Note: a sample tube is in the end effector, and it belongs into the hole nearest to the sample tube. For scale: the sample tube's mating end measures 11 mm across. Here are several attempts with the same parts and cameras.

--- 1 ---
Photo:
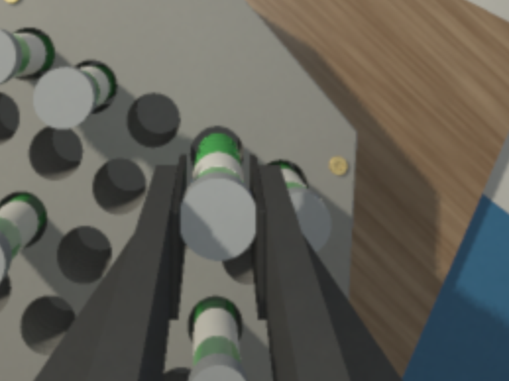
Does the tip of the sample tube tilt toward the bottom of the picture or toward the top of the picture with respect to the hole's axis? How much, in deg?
0°

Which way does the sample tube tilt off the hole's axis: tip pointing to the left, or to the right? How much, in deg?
1° right
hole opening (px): [217, 153]

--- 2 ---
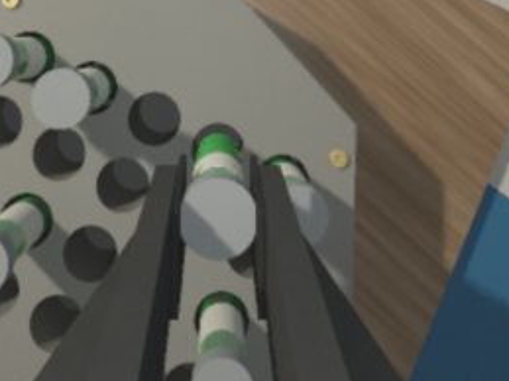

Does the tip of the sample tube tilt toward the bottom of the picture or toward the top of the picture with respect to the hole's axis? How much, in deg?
0°

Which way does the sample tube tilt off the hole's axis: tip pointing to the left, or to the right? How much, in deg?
0°
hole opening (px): [218, 150]

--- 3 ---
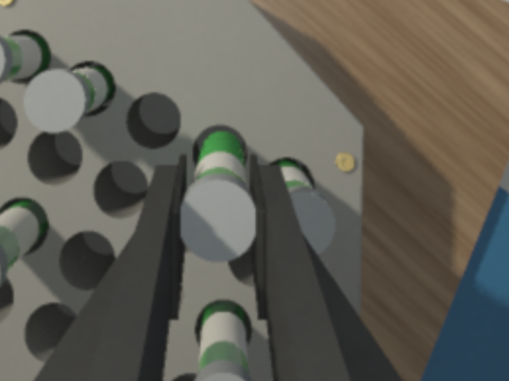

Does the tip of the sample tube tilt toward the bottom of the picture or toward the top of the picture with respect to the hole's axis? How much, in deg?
0°

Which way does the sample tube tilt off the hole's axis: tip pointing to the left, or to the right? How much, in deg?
0°
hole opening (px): [219, 153]

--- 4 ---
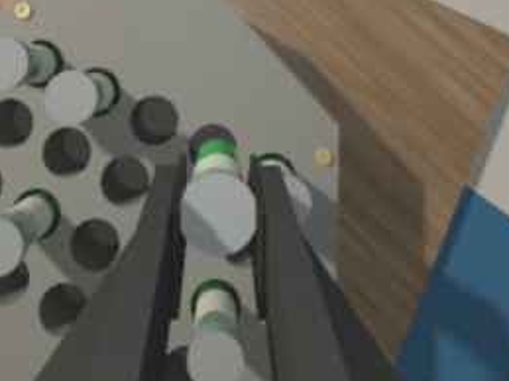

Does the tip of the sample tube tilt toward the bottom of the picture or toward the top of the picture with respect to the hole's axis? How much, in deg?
0°

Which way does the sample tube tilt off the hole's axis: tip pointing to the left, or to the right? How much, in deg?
0°
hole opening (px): [212, 149]

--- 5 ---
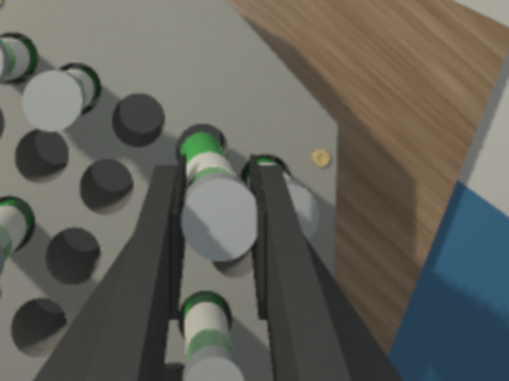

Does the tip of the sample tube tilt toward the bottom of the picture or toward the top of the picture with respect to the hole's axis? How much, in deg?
0°

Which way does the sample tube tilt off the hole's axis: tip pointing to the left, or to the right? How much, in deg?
0°
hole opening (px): [202, 150]

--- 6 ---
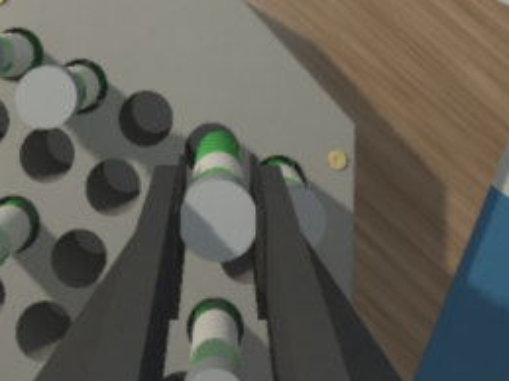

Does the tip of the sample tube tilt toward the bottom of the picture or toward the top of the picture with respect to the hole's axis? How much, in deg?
1° up

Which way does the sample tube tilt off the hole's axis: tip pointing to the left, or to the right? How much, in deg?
0°
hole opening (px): [211, 150]

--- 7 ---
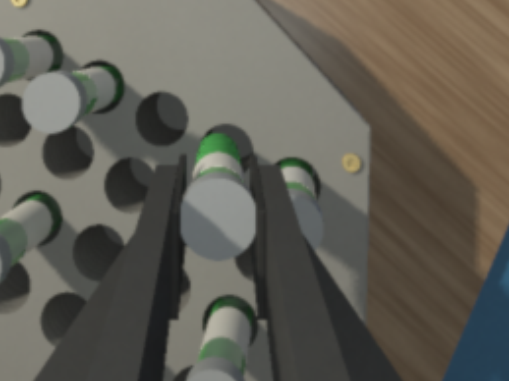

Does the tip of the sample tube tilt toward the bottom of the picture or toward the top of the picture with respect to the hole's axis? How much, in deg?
2° down

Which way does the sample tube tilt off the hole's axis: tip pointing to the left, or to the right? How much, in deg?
6° left
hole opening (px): [226, 151]

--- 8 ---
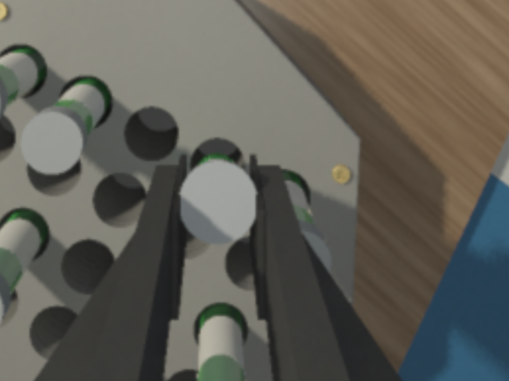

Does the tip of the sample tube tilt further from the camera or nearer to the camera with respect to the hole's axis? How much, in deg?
14° further

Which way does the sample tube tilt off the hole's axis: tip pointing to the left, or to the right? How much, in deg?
0°
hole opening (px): [217, 165]
